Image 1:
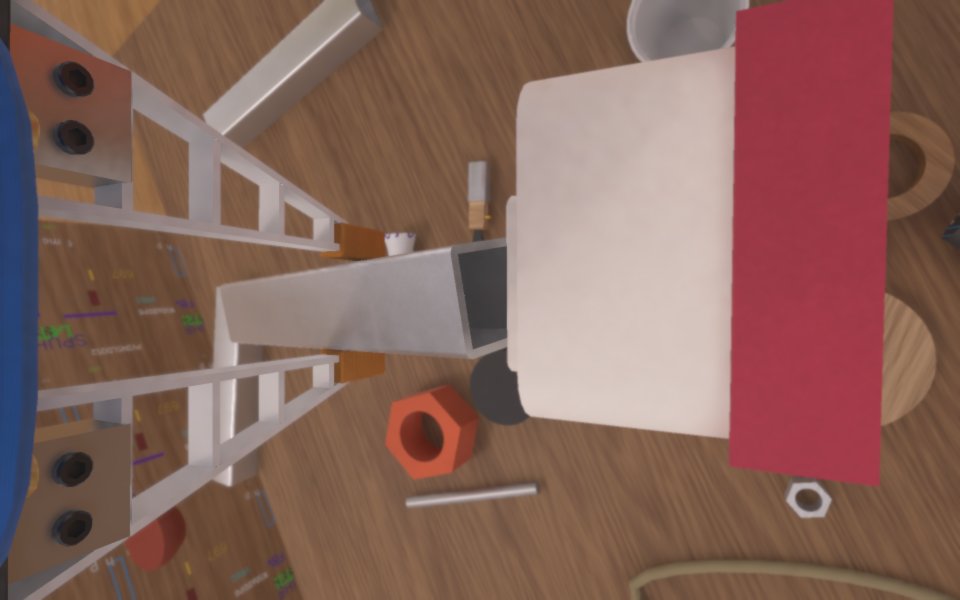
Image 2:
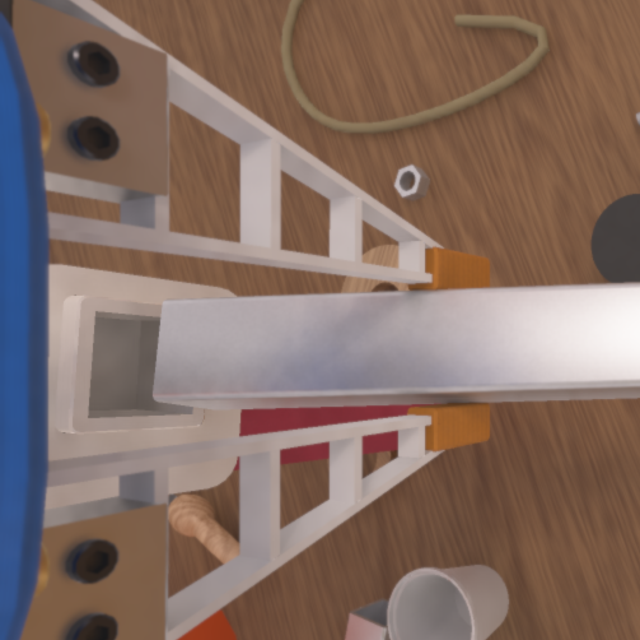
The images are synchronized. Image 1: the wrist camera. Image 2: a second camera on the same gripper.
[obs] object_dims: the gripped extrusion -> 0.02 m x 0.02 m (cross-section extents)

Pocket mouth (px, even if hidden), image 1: x=535, y=282
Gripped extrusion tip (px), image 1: x=498, y=294
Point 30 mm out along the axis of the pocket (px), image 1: x=388, y=283
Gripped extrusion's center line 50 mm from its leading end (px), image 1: x=356, y=302
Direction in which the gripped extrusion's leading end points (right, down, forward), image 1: [0.69, -0.04, -0.72]
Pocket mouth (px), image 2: x=147, y=366
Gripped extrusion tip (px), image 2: x=192, y=357
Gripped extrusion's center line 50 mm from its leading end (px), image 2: x=432, y=349
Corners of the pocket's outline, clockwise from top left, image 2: x=95, y=311, x=198, y=320, x=192, y=414, x=87, y=418
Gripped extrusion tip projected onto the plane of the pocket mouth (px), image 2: x=166, y=356
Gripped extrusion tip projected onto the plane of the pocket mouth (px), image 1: x=542, y=294
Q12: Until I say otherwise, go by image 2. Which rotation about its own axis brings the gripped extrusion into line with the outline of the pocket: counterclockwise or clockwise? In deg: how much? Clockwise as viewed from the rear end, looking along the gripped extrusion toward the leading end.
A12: Counterclockwise, 7°
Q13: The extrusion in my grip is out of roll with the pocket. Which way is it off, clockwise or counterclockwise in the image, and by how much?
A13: Clockwise, by 7°.
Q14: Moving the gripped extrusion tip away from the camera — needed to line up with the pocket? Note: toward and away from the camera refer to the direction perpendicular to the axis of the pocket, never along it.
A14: No
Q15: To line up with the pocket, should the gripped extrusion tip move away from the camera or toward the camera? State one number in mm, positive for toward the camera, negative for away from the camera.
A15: 3.7
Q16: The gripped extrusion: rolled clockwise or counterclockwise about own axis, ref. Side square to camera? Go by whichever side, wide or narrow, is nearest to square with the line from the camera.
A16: Clockwise
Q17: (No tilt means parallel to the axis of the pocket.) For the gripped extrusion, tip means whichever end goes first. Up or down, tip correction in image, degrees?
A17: Up 4°
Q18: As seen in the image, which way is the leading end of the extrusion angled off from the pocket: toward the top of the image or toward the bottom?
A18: bottom
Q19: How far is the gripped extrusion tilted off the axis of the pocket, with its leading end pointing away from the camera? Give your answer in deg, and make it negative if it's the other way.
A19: -21
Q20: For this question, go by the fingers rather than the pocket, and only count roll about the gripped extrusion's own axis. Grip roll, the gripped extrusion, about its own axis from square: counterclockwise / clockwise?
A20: Clockwise
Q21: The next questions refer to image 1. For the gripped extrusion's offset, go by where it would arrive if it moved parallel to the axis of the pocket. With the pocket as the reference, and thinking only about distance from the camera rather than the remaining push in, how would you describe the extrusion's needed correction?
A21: Closer to the camera
